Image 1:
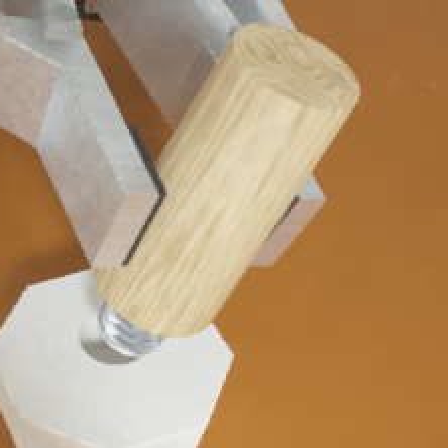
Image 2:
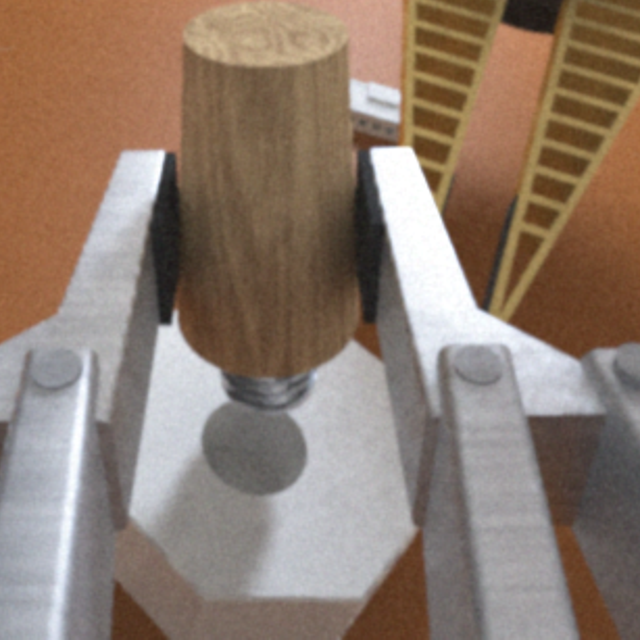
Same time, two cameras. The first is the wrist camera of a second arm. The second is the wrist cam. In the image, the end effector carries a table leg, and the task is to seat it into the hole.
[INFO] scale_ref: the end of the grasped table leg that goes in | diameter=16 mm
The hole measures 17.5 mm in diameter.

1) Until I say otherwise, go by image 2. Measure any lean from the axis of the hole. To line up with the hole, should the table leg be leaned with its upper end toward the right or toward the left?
Its upper end should be leaned toward the right.
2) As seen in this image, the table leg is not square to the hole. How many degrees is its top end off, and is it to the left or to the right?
15 degrees, to the left
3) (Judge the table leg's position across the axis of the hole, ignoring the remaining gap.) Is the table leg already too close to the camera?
No
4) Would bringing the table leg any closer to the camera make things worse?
No
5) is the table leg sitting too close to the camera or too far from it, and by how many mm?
too far from the camera, 5.8 mm
